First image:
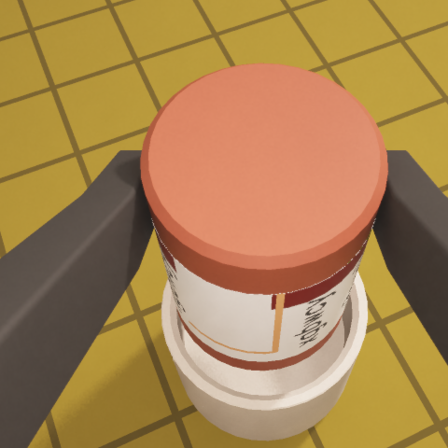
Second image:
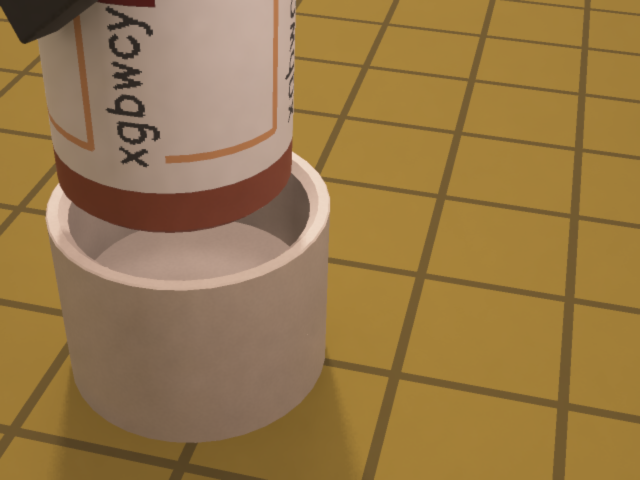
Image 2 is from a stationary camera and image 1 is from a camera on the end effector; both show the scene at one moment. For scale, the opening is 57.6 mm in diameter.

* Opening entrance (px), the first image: (264, 304)
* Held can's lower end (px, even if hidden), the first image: (260, 287)
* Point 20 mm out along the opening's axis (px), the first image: (264, 279)
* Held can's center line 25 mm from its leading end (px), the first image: (261, 253)
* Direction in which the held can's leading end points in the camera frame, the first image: [-0.02, 0.51, 0.86]
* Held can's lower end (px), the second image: (176, 170)
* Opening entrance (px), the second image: (189, 199)
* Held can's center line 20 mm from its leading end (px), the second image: (172, 94)
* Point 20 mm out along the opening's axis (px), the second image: (184, 126)
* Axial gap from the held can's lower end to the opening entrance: 8 mm
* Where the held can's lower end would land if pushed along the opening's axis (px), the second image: (178, 198)
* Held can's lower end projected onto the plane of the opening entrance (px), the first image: (260, 297)
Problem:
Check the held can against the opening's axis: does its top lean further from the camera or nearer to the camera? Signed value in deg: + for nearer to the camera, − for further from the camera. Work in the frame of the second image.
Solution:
0
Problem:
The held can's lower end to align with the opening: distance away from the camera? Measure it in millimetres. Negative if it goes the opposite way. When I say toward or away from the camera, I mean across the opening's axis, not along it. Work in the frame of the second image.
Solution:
-1
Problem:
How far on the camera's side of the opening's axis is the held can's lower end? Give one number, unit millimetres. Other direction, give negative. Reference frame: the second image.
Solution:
-1
